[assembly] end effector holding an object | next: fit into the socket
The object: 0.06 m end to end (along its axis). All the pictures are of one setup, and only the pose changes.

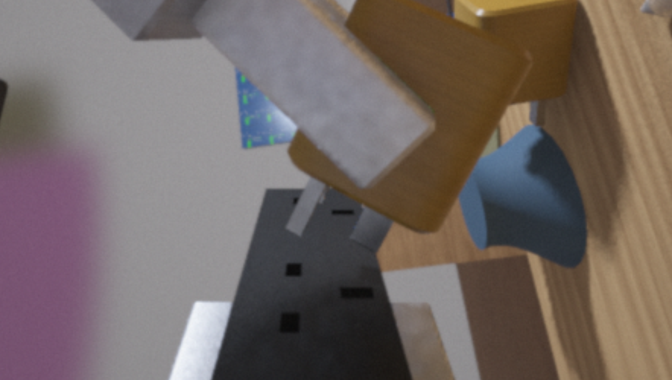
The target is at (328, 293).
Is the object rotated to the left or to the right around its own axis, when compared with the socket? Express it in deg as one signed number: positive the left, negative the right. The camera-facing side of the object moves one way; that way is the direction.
15
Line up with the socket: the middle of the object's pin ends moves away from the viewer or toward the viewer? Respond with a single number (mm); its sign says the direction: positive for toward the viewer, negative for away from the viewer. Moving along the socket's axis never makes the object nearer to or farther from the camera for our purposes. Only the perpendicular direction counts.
5.1
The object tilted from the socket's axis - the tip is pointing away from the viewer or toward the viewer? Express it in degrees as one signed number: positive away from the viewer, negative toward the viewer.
2

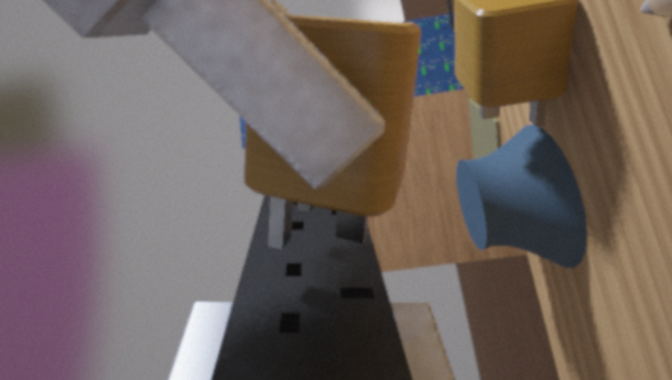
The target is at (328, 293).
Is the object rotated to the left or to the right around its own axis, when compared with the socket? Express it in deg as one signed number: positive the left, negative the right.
19
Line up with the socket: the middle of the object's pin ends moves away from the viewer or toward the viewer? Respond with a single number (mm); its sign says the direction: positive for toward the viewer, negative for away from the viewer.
12.0
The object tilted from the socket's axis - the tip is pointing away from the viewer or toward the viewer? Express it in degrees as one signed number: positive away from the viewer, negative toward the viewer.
3

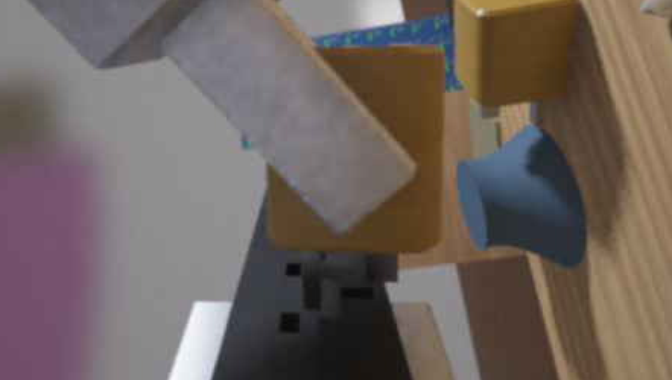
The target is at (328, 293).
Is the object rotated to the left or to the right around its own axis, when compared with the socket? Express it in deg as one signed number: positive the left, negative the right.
4
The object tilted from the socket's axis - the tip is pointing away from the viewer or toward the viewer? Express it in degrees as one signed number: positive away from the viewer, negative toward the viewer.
-2

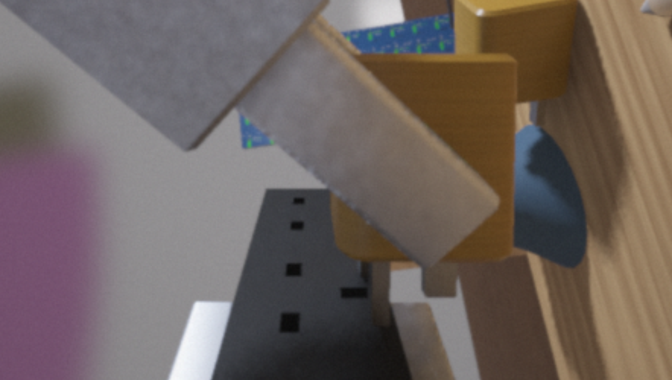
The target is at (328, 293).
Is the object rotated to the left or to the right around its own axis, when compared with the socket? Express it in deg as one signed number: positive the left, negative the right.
0
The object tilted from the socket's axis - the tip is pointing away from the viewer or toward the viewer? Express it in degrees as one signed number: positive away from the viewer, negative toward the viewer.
-6
